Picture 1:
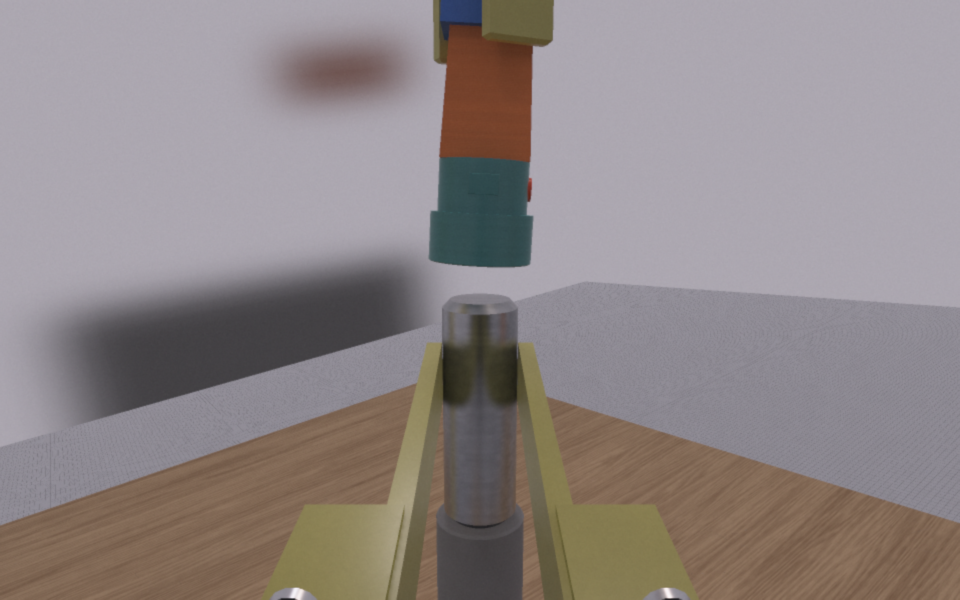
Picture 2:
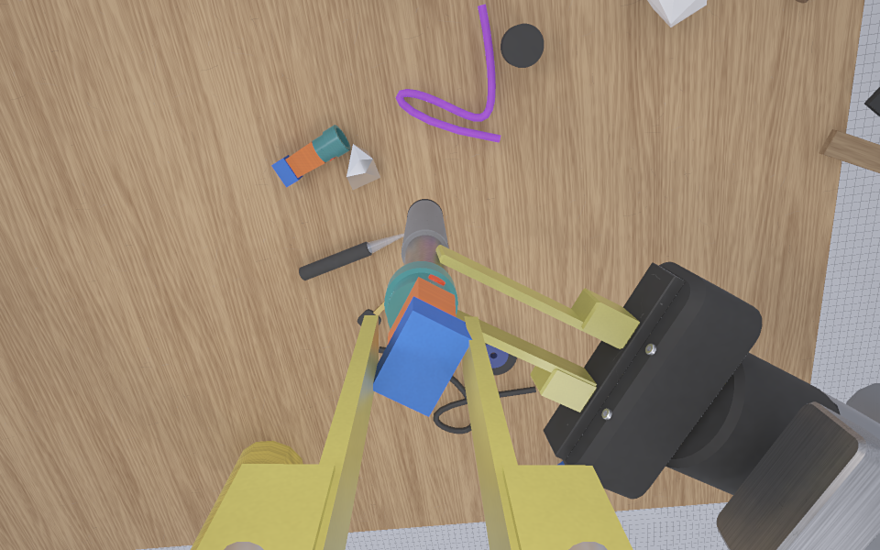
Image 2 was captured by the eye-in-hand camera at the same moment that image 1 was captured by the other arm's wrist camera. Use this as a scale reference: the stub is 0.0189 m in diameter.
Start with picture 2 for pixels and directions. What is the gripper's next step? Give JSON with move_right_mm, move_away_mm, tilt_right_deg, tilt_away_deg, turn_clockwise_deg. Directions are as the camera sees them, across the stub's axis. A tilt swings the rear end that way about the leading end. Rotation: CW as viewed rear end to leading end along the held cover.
{"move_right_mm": 1.6, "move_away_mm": 0.7, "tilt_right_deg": 0, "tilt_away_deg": 3, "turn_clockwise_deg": 0}
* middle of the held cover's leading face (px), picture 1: [479, 261]
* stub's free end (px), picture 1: [480, 298]
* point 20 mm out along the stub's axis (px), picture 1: [480, 217]
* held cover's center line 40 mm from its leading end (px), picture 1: [488, 93]
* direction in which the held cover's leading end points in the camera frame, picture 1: [-0.05, 0.99, 0.16]
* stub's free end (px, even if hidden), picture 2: [425, 289]
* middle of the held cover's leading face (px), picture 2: [421, 295]
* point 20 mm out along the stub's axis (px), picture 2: [425, 306]
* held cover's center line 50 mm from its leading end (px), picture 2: [421, 342]
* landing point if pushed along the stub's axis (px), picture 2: [421, 287]
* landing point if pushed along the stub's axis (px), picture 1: [479, 297]
